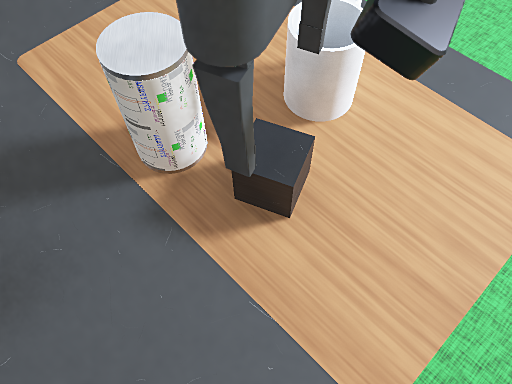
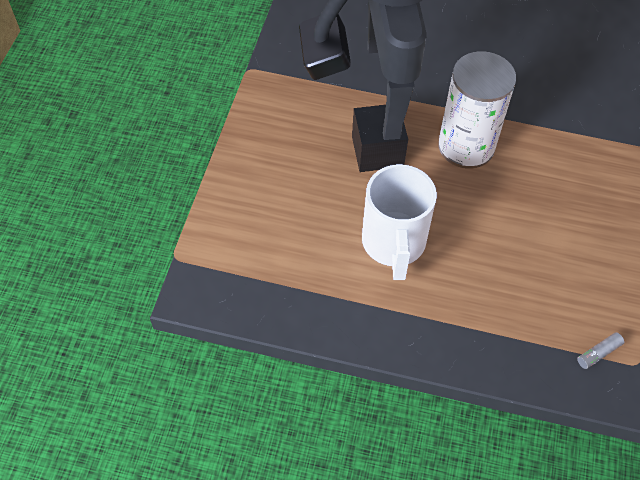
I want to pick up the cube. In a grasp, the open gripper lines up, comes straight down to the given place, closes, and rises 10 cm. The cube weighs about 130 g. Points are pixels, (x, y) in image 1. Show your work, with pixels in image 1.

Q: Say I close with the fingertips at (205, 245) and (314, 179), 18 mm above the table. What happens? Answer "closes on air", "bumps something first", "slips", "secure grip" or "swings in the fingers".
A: Way in: clear.
The fingers overlap it by 34 mm from their tips.
They meet a corner or a slope.
That's too steep for friction to hold.
Answer: slips
